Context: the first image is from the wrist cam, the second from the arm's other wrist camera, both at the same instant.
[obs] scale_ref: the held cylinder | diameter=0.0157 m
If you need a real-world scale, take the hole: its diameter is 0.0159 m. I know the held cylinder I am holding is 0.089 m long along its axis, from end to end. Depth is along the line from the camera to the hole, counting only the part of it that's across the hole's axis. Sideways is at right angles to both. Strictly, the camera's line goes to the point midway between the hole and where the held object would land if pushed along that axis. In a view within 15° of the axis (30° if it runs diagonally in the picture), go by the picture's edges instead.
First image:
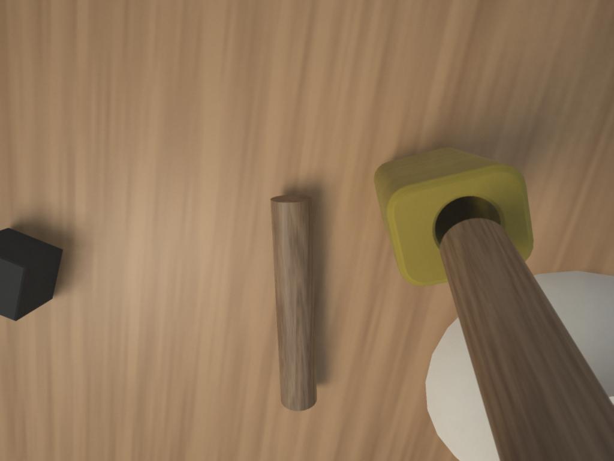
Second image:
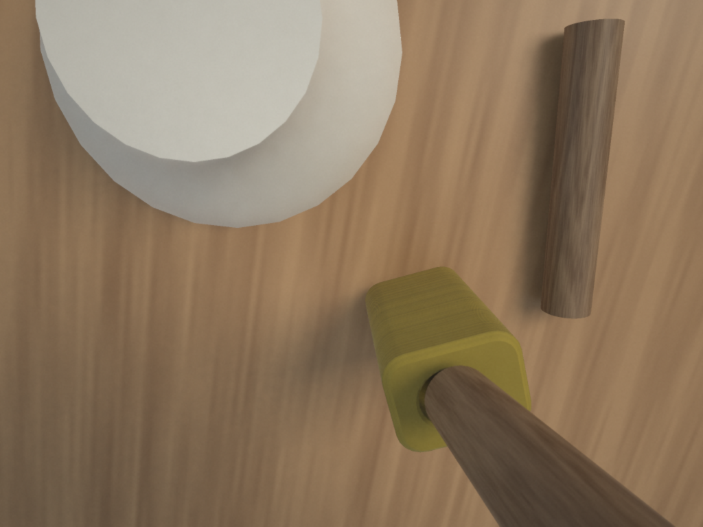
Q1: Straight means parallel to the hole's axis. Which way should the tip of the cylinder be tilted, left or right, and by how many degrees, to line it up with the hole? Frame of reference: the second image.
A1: Right, 7 degrees

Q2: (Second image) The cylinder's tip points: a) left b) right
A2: a

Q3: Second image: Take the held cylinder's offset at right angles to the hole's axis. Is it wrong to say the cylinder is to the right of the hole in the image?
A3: No

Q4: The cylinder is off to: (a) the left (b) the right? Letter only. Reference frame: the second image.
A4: b

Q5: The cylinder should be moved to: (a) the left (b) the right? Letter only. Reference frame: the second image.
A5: a

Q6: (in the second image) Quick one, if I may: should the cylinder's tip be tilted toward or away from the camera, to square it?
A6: Toward

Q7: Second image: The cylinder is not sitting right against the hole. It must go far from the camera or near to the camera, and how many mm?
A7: Far from the camera, by 3.1 mm.

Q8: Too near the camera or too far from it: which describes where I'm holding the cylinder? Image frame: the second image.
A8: Too near the camera.
